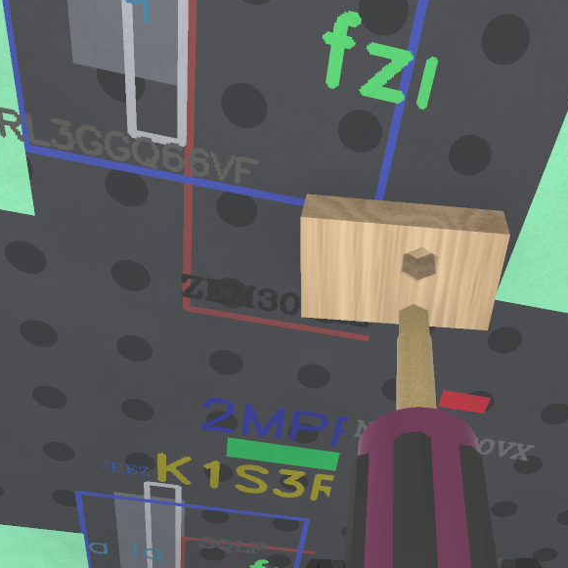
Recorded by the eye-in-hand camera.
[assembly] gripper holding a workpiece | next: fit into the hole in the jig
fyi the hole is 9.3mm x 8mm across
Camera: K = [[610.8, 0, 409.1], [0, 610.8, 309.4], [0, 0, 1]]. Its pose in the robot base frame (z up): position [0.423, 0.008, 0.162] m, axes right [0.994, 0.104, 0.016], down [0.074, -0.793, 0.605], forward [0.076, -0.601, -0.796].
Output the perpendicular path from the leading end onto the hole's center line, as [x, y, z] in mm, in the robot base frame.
[0.0, 15.2, 0.0]

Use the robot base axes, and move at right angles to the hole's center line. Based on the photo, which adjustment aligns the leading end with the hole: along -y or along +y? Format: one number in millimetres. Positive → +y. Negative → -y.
+15

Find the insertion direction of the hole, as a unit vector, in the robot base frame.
[0.00, 0.00, -1.00]

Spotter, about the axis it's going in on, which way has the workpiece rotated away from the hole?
Counterclockwise

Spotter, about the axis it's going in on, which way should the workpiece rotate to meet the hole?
Clockwise

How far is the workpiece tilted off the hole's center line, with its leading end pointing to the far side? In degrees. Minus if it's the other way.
0

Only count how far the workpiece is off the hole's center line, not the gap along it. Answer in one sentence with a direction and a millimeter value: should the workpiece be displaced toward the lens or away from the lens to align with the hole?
It should be displaced 15 mm toward the lens.

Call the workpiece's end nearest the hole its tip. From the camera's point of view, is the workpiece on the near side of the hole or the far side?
The far side.
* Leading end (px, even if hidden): [413, 316]
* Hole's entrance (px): [420, 265]
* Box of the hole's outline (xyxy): [402, 249, 438, 280]
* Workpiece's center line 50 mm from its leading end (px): [419, 480]
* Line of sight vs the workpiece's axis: 38 degrees
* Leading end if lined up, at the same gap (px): [420, 265]
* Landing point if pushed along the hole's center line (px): [413, 315]
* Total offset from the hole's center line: 15 mm
